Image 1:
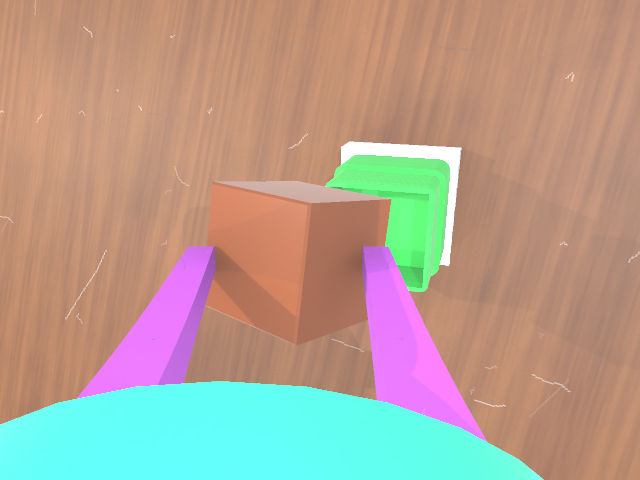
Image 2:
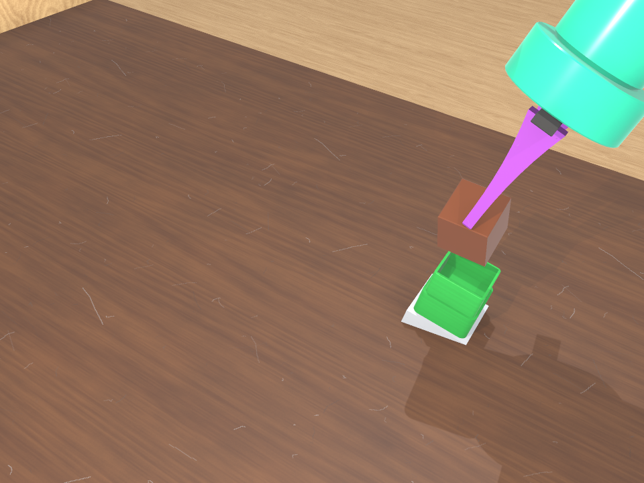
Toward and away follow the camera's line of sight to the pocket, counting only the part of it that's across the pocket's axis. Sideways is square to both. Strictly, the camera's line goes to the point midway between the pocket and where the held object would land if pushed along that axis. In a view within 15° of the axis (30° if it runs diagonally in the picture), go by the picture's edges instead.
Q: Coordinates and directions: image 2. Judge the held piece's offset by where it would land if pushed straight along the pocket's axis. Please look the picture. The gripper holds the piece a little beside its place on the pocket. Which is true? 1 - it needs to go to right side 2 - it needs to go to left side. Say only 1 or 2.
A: 1

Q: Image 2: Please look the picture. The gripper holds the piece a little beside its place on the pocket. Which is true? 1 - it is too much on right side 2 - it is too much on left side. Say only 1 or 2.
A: 2

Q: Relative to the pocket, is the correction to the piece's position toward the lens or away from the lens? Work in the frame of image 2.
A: Away from the lens

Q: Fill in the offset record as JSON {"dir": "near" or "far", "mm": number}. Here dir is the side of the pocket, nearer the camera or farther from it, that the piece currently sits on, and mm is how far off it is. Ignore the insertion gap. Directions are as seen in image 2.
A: {"dir": "near", "mm": 5.3}

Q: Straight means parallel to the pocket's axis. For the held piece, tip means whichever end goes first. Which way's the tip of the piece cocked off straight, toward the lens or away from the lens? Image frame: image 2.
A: Away

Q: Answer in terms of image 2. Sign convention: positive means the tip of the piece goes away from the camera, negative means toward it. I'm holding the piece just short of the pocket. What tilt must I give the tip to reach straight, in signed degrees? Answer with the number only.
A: -21

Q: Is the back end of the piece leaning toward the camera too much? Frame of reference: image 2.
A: Yes

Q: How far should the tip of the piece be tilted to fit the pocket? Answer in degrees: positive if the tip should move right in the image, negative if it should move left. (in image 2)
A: -12°

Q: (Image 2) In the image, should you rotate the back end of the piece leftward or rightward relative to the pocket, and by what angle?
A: Rightward, 12°

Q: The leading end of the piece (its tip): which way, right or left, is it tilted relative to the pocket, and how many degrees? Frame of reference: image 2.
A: Right, 12°
